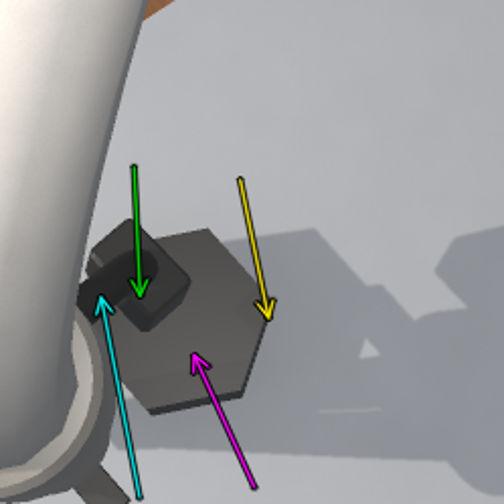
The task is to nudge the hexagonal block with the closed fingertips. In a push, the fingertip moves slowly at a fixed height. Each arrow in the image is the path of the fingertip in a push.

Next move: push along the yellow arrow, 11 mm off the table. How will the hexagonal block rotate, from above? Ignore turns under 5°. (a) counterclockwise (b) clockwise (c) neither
b

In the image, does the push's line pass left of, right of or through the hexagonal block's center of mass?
Right of it

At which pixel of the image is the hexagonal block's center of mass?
(179, 323)

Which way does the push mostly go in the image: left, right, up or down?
down
